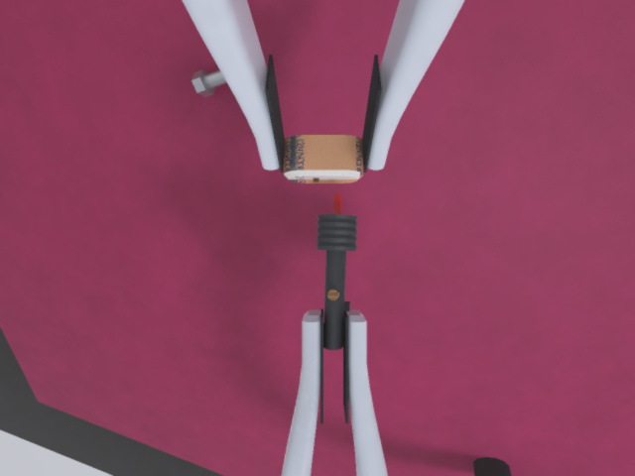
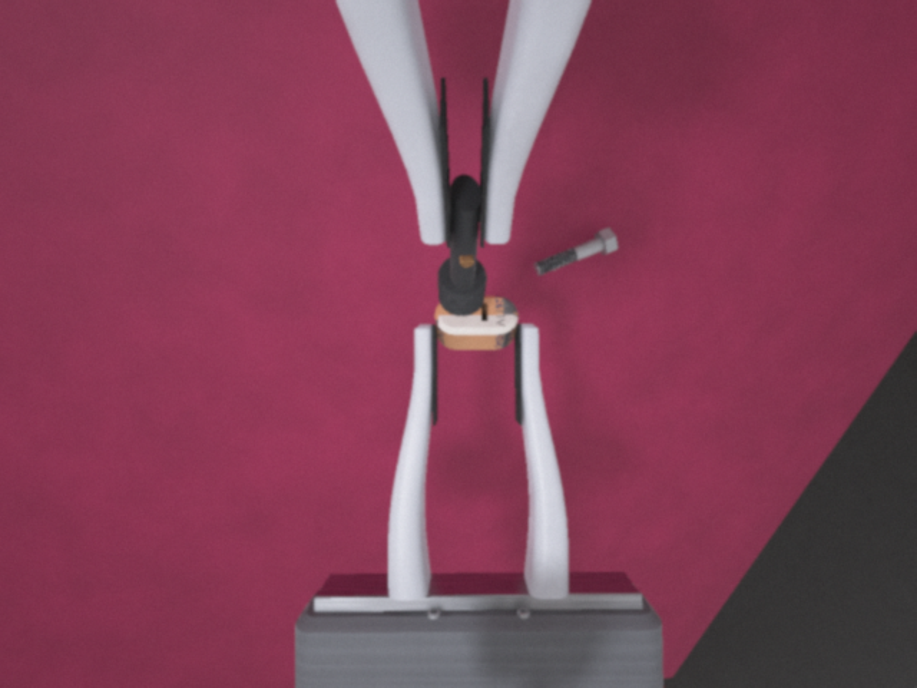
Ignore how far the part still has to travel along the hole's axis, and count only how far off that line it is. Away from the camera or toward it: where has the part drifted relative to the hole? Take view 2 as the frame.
Toward it
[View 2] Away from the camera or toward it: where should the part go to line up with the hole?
Away from it
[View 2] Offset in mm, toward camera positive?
2 mm
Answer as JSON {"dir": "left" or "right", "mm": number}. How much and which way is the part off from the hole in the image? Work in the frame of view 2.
{"dir": "left", "mm": 9}
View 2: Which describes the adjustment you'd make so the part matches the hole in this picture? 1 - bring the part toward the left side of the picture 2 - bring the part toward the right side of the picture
2
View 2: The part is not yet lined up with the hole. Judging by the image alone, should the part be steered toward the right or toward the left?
Toward the right
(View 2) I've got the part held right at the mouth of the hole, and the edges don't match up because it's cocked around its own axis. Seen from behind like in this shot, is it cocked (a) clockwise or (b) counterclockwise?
b
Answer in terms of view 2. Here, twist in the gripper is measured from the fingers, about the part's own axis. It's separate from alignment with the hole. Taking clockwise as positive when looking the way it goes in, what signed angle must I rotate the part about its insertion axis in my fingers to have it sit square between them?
8°
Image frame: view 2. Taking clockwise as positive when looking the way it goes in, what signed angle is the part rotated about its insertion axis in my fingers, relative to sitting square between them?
-8°
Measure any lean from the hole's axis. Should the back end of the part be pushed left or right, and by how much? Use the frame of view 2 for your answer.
Left, 2°
